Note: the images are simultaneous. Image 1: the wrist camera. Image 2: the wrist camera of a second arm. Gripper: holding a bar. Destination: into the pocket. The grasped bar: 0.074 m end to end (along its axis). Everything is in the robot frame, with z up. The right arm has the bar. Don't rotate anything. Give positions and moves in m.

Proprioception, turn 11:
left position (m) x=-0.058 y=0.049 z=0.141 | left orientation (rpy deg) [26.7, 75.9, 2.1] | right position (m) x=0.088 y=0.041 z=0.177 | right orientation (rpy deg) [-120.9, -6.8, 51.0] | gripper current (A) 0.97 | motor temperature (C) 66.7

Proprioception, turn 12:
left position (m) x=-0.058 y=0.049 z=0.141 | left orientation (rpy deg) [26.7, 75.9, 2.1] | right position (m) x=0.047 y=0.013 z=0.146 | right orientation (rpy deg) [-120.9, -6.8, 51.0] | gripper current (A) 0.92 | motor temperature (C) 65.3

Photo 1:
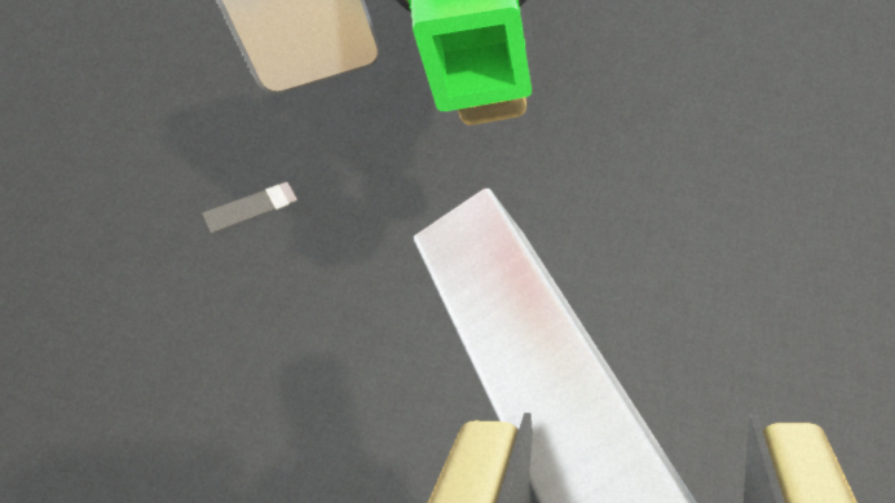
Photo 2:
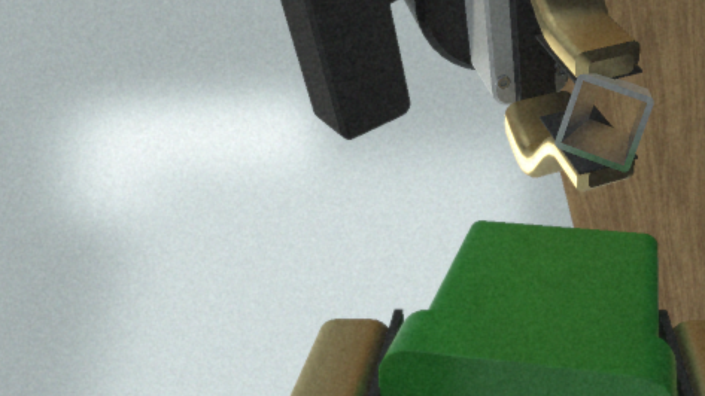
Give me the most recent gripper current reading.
0.92 A
